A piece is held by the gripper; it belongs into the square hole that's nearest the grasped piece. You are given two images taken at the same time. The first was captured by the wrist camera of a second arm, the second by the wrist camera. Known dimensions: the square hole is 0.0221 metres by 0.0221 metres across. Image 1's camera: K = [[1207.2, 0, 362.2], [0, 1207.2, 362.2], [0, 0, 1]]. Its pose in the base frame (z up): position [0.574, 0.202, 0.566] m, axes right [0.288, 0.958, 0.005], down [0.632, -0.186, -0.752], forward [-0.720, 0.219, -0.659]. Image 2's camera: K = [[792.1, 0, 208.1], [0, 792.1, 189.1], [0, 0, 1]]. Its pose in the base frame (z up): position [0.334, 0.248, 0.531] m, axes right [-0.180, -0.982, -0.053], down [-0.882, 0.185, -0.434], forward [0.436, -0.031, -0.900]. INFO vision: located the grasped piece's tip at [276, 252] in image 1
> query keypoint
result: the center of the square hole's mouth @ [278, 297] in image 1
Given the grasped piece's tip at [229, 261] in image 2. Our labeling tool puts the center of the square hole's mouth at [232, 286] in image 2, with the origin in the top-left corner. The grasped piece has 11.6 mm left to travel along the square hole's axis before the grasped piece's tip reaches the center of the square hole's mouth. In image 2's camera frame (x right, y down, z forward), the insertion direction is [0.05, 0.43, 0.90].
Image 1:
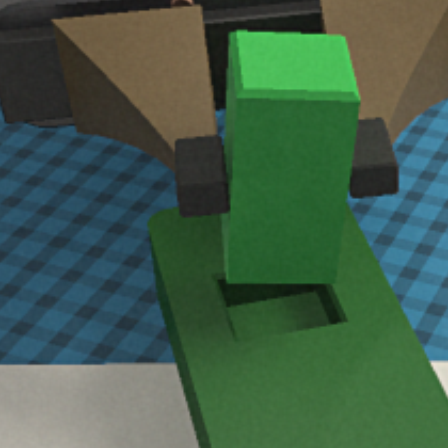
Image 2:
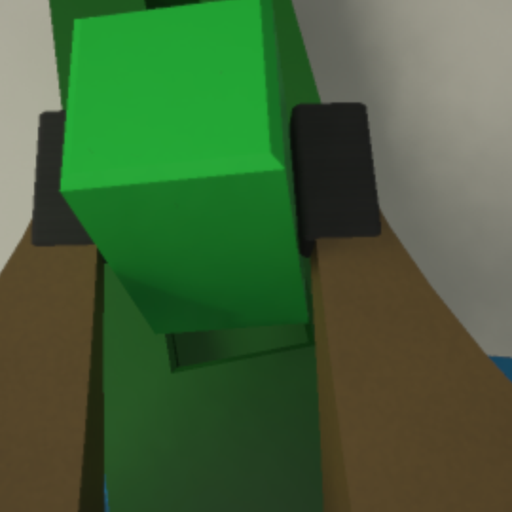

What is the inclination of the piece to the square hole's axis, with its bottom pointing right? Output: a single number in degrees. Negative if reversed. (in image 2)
6
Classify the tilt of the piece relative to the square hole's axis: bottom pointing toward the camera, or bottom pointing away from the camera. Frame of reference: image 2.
Toward
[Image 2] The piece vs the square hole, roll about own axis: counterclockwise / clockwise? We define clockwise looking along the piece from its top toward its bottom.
Clockwise
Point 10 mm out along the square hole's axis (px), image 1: [276, 259]
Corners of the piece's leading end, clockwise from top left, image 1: [226, 223], [318, 224], [328, 283], [231, 283]
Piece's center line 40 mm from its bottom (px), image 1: [291, 83]
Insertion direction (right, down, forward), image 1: [0.00, 0.75, 0.66]
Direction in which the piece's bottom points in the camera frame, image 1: [-0.12, 0.71, 0.69]
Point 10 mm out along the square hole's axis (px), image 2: [230, 265]
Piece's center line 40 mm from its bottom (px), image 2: [177, 107]
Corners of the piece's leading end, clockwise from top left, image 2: [166, 210], [290, 198], [299, 318], [165, 328]
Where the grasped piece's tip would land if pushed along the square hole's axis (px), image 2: [231, 286]
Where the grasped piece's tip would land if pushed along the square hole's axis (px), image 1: [278, 297]
